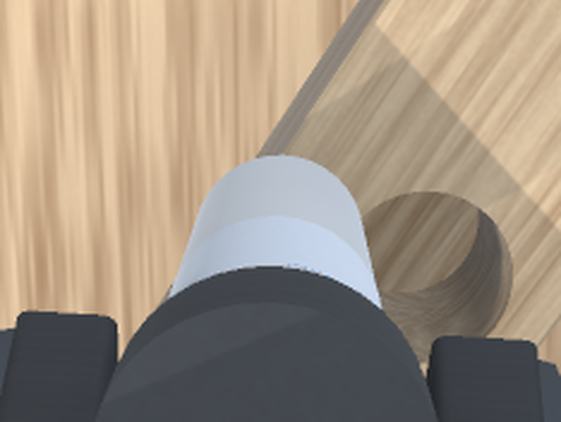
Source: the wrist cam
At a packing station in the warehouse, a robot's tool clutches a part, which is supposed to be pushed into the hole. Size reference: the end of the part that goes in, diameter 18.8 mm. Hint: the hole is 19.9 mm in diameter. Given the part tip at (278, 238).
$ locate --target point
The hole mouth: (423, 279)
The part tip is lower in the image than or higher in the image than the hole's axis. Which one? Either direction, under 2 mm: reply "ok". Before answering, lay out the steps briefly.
Tip at (278, 238), hole at (423, 279)
Gap along the axis ≈ 1.1 mm
Pushed straight in, it lands at (278, 236)
Its miss has a component of 39.8 px toward the top of the picture
Scale that way ≈ 8.74 px/mm
Offset = 39.8 / 8.74 = 4.6 mm
Answer: higher
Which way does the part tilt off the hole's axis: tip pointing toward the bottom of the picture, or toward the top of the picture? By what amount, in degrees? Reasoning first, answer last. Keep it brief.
Tip at (278, 238)
50 mm back along its center line: (271, 354)
If it were straight, that would be at (270, 359)
The difference has a component of 5.0 px toward the top of the picture
At about 11.85 px/mm, that's 5.0 / 11.85 = 0.4 mm
Its tail end leans asin(0.4 / 50) = 0° that way
Answer: 0 degrees
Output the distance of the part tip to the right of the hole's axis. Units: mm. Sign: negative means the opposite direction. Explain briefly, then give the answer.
Tip at (278, 238), hole at (423, 279)
Gap along the axis ≈ 1.1 mm
Pushed straight in, it lands at (278, 236)
Its miss has a component of 146.6 px left
Scale that way ≈ 8.96 px/mm
Offset = 146.6 / 8.96 = 16.4 mm
Answer: -16.4
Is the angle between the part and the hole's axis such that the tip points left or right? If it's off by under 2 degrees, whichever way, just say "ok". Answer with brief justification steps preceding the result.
Tip at (278, 238)
50 mm back along its center line: (271, 354)
If it were straight, that would be at (270, 359)
The difference has a component of 0.9 px right
At about 12.35 px/mm, that's 0.9 / 12.35 = 0.1 mm
Its tail end leans asin(0.1 / 50) = 0° that way
Answer: ok
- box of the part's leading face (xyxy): [203, 162, 354, 311]
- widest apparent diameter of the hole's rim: 180 px
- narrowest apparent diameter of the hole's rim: 170 px
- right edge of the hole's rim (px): (512, 281)
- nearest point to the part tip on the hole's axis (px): (423, 281)
